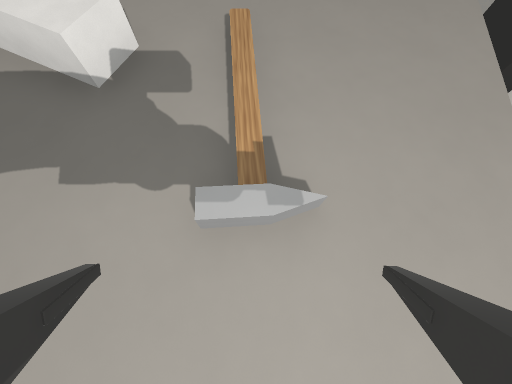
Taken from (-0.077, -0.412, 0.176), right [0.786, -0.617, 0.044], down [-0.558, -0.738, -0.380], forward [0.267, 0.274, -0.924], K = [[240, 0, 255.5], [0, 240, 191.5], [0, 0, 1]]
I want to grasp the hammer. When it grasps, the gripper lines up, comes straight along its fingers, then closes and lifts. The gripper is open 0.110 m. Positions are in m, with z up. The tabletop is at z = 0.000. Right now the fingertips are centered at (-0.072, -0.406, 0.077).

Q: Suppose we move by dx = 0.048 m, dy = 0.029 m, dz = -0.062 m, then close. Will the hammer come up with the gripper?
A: No.
